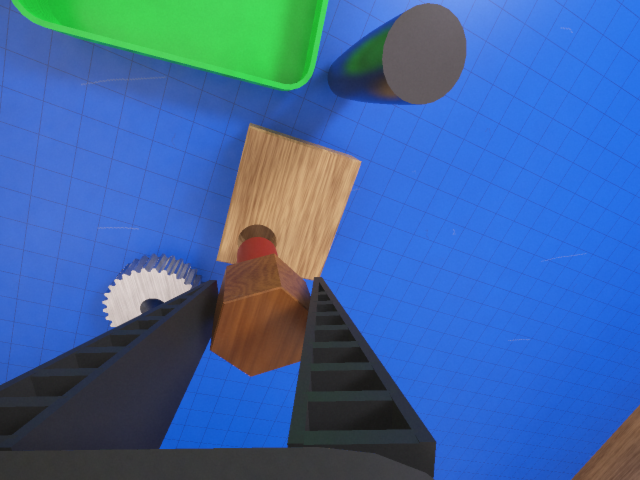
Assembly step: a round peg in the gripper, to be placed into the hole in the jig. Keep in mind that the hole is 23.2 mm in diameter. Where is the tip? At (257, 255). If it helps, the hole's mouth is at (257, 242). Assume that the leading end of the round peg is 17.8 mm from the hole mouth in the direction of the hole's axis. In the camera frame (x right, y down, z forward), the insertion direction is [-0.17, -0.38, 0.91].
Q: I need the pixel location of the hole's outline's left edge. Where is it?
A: (237, 242)

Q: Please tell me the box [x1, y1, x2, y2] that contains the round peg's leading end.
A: [237, 237, 276, 272]

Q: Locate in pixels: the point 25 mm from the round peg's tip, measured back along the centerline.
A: (259, 277)

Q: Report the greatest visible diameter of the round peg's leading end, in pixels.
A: 40

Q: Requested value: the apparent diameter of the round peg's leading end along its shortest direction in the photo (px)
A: 35

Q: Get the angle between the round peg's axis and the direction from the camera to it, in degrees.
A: 25

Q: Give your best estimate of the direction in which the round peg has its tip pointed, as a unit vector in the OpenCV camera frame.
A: [-0.22, -0.37, 0.90]

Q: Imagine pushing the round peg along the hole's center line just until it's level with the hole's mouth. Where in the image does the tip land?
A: (257, 242)

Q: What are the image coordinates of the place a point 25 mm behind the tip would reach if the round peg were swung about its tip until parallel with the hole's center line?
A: (256, 277)

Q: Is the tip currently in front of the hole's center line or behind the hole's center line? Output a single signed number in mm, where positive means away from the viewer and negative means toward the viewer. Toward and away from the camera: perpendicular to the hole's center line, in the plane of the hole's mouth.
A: 0.0

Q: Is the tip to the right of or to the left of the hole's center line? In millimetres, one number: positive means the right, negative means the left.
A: 0.1

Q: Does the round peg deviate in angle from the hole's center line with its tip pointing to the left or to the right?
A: Left
